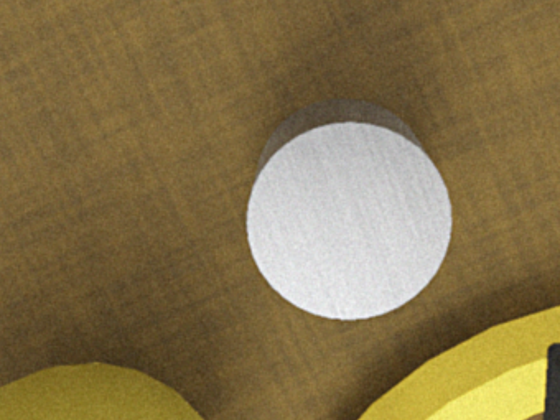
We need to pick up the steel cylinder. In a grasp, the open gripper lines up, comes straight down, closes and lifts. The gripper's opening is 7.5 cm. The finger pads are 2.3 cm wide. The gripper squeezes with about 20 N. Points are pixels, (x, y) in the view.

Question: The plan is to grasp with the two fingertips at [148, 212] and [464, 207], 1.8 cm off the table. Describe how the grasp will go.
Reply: It's held firmly, and lifts cleanly.
